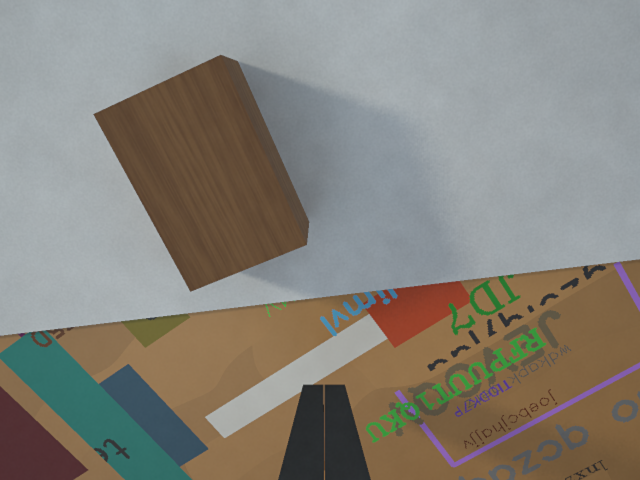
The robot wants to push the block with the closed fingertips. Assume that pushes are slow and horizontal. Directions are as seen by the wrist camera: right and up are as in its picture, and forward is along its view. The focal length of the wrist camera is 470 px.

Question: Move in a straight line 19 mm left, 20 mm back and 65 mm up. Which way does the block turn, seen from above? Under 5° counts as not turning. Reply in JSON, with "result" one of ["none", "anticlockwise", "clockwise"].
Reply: {"result": "anticlockwise"}

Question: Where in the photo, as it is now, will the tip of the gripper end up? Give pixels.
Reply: (258, 192)

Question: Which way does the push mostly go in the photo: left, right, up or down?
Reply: up

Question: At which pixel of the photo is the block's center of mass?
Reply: (214, 174)
